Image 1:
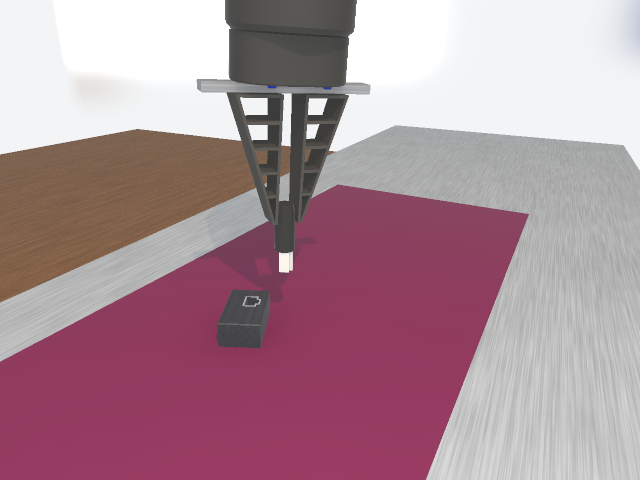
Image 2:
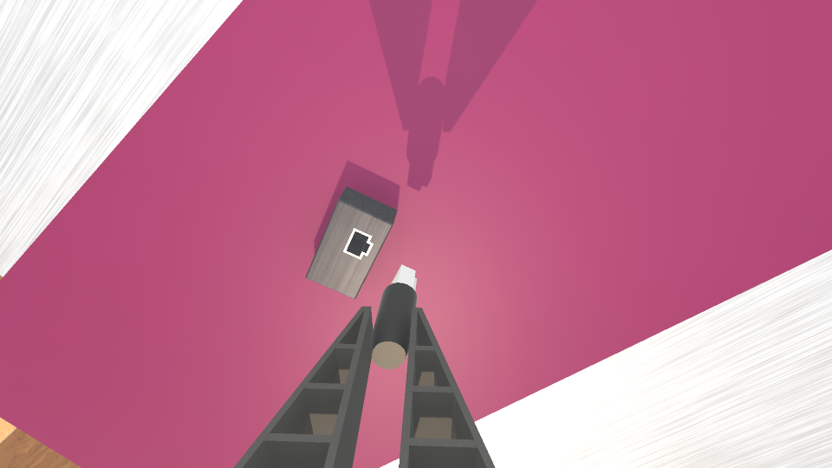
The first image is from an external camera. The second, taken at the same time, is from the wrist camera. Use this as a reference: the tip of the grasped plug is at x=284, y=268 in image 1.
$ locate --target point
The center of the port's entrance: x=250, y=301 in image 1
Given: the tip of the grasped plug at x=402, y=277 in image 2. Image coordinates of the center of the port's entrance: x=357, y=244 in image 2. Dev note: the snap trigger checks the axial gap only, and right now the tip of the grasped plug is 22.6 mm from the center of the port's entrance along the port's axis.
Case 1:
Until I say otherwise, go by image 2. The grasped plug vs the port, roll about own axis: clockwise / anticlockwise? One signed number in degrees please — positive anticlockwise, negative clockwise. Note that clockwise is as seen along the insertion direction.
0
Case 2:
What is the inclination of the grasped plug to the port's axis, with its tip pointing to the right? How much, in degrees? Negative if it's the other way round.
0
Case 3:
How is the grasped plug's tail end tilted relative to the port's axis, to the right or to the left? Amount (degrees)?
0°
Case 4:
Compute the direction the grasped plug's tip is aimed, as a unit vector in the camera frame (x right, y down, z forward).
[0.07, -0.44, 0.90]
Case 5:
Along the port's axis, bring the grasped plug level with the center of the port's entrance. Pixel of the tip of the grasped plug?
x=407, y=252
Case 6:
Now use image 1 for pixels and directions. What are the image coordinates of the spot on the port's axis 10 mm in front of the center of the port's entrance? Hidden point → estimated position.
x=250, y=288
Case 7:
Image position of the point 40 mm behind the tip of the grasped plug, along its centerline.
x=284, y=214
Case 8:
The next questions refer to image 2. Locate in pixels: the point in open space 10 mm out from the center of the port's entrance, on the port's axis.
x=353, y=254
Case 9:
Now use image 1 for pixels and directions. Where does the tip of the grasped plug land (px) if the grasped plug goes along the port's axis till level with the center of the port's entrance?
x=285, y=297
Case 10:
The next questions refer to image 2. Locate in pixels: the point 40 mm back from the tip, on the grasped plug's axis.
x=391, y=339
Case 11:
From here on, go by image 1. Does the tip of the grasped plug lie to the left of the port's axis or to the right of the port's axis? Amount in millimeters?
Right, 24.2 mm
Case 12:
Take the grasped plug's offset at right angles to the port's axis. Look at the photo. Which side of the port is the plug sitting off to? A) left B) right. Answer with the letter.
B
